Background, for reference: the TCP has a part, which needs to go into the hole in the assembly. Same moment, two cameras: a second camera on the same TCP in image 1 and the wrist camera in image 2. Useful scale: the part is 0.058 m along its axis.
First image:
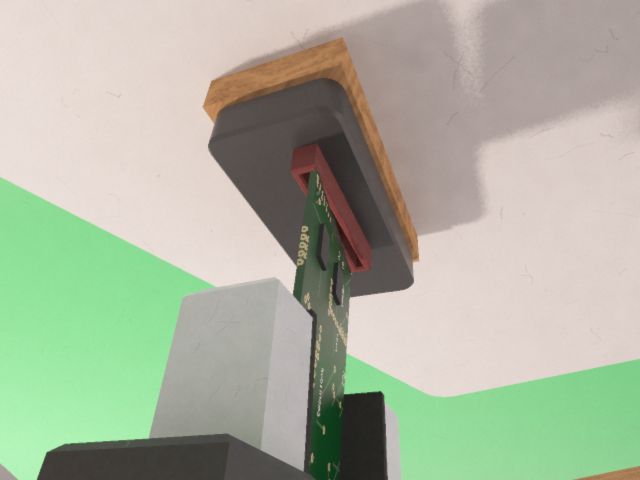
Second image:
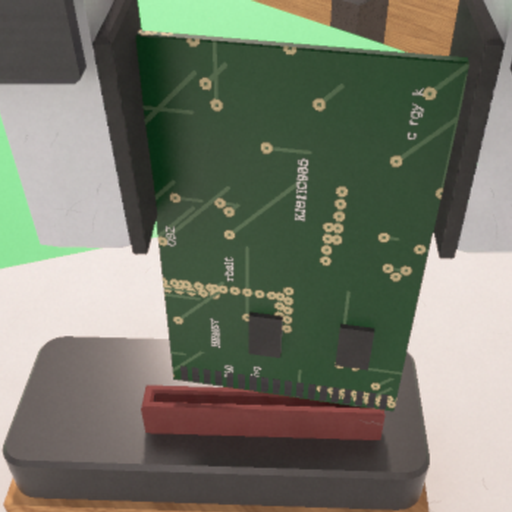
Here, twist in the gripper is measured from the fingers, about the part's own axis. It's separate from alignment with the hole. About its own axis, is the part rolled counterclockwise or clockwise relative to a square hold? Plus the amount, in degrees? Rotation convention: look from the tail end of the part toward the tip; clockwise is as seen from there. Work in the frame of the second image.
clockwise, 8°
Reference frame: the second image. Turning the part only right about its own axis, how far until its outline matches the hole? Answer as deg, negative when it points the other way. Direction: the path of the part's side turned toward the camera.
8
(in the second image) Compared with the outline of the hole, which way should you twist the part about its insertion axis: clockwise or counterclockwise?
Twist it counterclockwise.
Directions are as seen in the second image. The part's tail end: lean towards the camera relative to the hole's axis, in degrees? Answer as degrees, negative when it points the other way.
-1
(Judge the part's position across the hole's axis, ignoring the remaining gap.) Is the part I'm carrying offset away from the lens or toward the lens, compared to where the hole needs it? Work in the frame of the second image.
It's offset toward the lens.
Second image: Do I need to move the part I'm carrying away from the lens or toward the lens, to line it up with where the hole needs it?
I need to move it away from the lens.
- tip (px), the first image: (333, 227)
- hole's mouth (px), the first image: (335, 227)
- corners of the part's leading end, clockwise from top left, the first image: (310, 170), (317, 169), (351, 270), (345, 271)
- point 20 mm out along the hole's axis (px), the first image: (332, 298)
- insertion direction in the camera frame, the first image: [0.06, -0.80, 0.59]
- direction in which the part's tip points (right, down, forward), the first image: [0.09, -0.80, 0.60]
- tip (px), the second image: (282, 392)
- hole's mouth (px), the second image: (263, 399)
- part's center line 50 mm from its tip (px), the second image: (295, 113)
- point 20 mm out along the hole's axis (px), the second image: (262, 314)
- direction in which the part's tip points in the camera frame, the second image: [-0.02, 0.72, 0.70]
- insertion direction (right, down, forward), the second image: [0.00, 0.70, 0.71]
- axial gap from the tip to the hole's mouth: 2.6 mm
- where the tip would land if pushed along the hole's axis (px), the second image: (282, 402)
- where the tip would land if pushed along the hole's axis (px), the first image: (334, 218)
